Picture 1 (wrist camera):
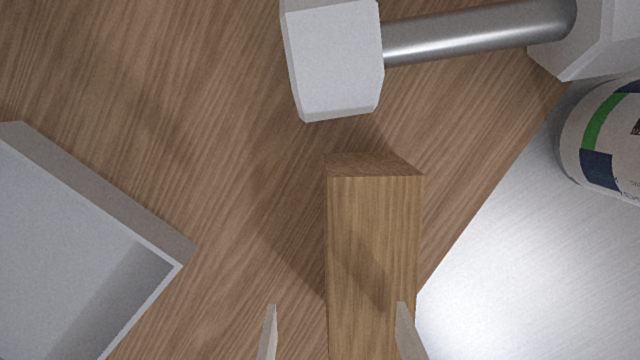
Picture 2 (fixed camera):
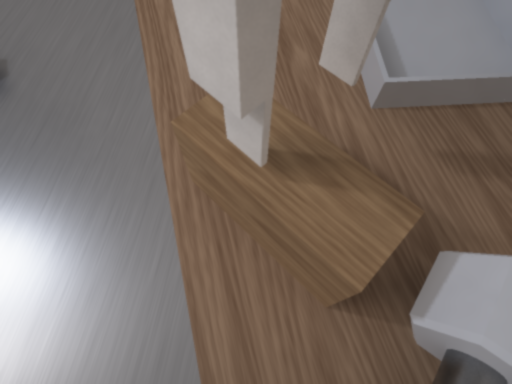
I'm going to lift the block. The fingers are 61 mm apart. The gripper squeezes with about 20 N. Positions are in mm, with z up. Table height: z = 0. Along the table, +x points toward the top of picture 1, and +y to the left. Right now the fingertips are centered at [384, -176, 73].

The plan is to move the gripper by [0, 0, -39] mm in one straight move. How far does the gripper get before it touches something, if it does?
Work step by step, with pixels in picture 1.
Path of the gripper's tip: [336, 320] to [332, 278]
Height above the table: 73 mm to 34 mm
After 9 mm, a finger hits the block at [391, 324].
Answer: About 9 mm
